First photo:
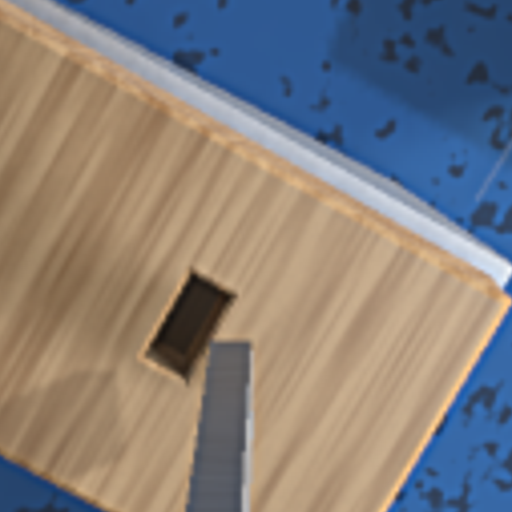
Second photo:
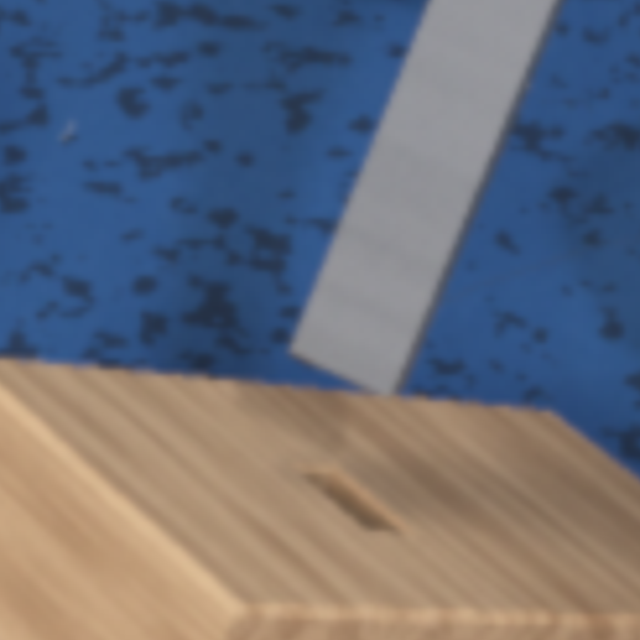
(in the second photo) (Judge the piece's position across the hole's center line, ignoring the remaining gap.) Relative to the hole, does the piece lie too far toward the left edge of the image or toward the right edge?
It lies too far toward the left edge.
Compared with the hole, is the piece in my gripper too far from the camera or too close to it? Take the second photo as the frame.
It's too close to the camera.
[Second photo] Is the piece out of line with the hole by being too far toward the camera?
Yes
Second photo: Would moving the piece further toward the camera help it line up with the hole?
No
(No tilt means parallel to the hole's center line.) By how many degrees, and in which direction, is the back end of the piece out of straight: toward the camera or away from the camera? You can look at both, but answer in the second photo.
3°, away from the camera
